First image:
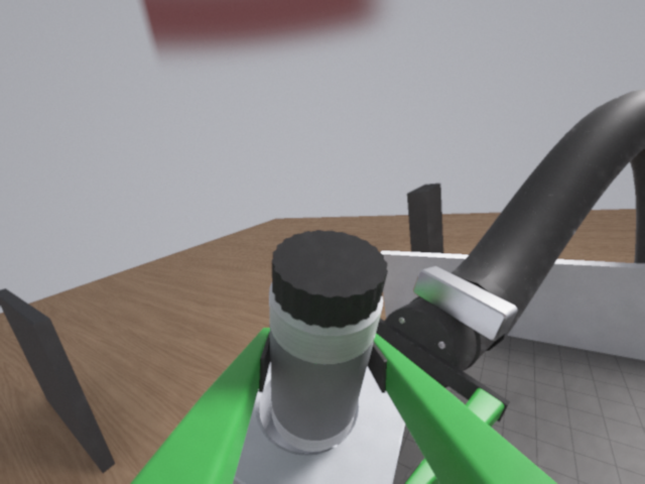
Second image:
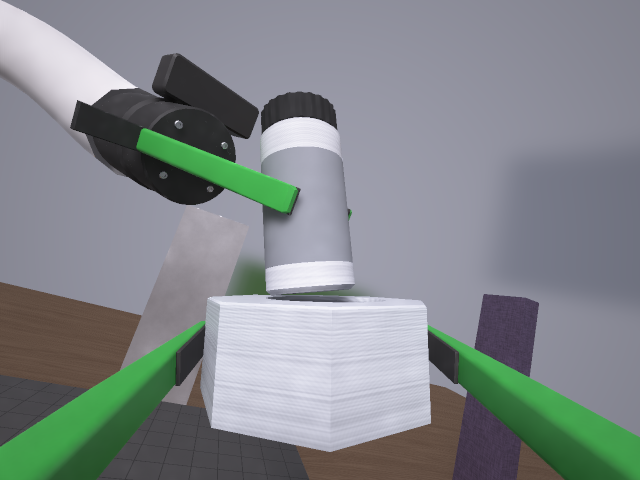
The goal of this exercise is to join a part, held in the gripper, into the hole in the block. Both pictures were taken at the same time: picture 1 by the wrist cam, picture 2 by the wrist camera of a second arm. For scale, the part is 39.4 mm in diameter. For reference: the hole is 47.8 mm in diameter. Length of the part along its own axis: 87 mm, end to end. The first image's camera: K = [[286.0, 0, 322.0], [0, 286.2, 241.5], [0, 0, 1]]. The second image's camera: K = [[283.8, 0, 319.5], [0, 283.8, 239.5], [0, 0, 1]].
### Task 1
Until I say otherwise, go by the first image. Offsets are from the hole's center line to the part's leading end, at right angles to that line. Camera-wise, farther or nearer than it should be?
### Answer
Nearer

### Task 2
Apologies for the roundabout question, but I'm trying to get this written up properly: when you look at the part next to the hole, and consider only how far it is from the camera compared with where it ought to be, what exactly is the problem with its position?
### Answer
It's too close to the camera

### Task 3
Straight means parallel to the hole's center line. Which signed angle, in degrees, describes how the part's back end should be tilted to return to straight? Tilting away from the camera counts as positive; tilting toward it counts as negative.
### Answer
+6°

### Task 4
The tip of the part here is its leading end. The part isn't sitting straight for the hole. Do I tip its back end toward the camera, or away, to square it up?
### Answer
Away

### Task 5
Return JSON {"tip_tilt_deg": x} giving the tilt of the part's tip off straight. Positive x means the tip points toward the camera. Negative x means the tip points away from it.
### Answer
{"tip_tilt_deg": -6}

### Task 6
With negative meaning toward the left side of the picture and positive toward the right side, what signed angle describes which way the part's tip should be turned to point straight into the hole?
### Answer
+2°

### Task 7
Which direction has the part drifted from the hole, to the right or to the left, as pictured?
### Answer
It has drifted to the right.

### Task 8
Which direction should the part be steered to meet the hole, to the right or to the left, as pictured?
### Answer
It should be steered to the left.

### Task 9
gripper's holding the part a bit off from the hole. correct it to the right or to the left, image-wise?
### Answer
to the left
